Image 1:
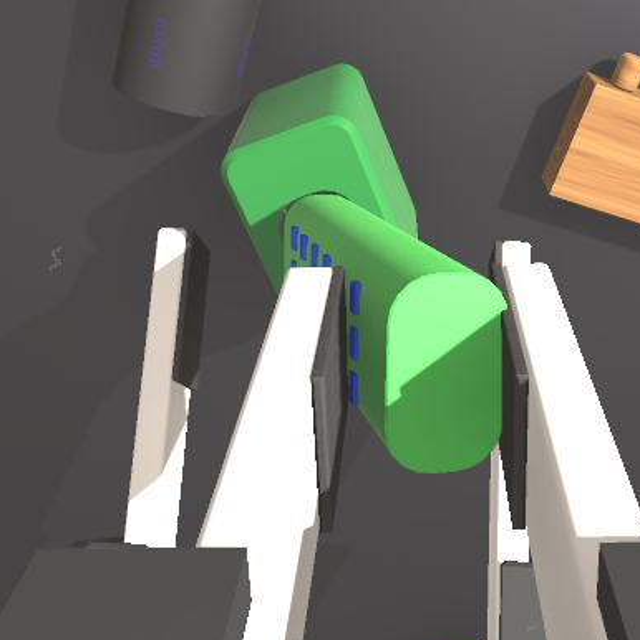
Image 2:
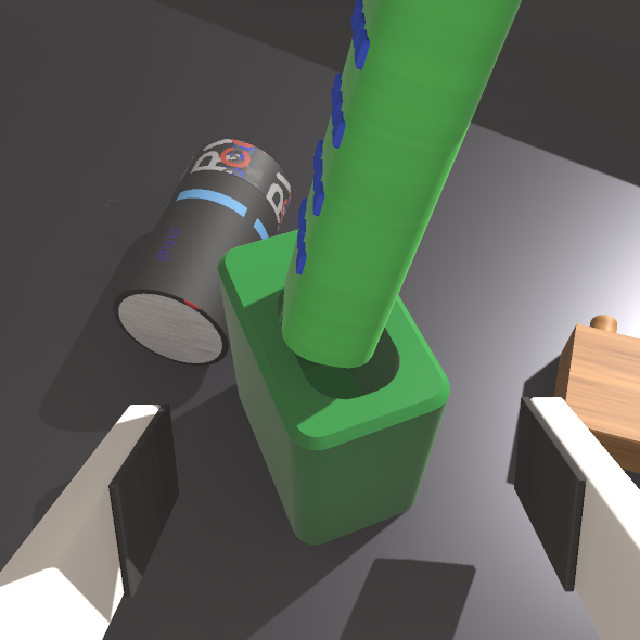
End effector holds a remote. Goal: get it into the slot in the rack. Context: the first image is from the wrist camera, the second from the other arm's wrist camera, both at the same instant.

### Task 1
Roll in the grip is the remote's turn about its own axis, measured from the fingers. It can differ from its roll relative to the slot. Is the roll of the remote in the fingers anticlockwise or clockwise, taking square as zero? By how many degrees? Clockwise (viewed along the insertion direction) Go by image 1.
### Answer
clockwise, 3 degrees
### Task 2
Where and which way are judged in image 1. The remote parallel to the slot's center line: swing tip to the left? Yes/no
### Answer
no
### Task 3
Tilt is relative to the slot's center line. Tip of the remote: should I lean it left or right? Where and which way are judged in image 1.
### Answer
Right.
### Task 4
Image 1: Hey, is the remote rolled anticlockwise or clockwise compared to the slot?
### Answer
clockwise
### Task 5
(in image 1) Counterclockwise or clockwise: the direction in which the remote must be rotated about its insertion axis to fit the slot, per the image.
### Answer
counterclockwise
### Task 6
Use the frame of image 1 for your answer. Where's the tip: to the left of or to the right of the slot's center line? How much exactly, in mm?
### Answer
left, 2.1 mm
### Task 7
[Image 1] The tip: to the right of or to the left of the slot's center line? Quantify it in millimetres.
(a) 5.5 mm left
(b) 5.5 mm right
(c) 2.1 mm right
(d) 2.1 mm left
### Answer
d
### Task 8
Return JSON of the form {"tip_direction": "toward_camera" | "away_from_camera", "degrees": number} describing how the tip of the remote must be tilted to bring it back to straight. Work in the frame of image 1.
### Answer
{"tip_direction": "toward_camera", "degrees": 16}
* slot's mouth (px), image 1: (331, 252)
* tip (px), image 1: (321, 257)
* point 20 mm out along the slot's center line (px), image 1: (326, 287)
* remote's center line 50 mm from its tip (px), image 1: (371, 303)
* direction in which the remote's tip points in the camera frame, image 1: [-0.26, -0.17, 0.95]
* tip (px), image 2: (327, 315)
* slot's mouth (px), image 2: (336, 332)
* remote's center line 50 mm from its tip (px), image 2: (412, 68)
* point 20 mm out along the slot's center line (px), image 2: (339, 267)
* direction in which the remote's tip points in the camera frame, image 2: [-0.26, 0.69, 0.67]
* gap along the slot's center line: 4.8 mm
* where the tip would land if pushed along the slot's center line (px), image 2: (326, 329)
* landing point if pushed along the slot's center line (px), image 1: (323, 249)
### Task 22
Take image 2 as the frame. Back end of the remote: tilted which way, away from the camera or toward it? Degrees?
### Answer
Away from the camera, 14°
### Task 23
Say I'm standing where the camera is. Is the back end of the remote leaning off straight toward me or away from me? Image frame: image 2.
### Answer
Away
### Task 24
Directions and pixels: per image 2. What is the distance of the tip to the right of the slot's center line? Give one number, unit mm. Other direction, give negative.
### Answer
-2.0
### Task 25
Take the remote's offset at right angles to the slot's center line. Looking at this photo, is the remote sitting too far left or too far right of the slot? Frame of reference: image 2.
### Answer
It's sitting too far left.
